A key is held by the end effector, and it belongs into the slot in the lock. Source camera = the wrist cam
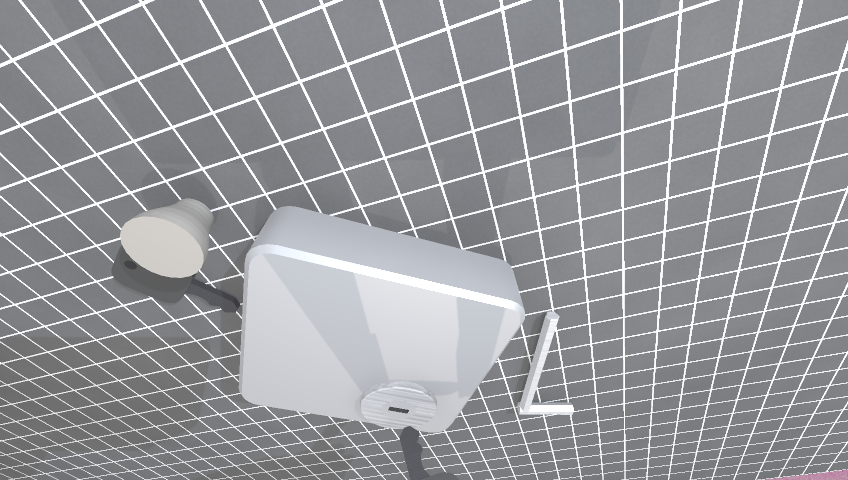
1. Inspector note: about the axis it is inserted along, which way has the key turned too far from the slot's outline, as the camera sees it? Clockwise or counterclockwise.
counterclockwise

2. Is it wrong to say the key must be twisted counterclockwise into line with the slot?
Yes

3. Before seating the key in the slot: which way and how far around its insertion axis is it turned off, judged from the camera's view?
counterclockwise 19°

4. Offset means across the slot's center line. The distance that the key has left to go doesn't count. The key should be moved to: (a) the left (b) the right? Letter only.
a

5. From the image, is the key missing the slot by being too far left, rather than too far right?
No

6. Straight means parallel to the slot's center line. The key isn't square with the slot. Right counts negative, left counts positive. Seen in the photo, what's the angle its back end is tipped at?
-18°

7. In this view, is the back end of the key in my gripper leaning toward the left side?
No

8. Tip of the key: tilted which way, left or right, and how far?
18° to the left
